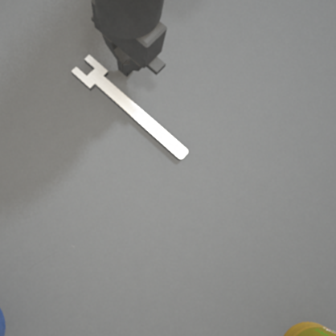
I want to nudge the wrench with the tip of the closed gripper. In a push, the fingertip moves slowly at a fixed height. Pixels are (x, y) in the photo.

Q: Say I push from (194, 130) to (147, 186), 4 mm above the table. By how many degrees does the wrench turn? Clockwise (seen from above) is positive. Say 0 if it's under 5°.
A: 32
